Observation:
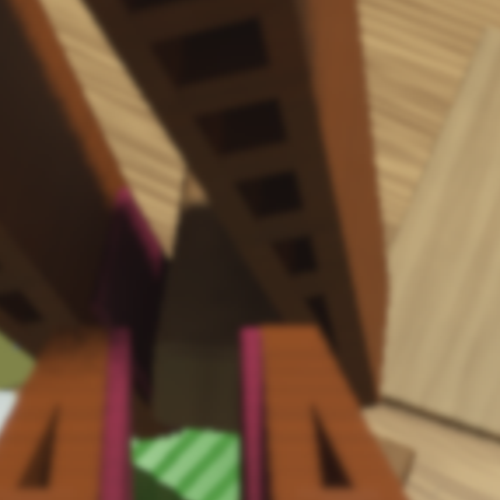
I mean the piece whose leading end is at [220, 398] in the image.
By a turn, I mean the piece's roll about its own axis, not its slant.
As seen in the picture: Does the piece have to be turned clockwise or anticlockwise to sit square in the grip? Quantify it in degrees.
26° anticlockwise
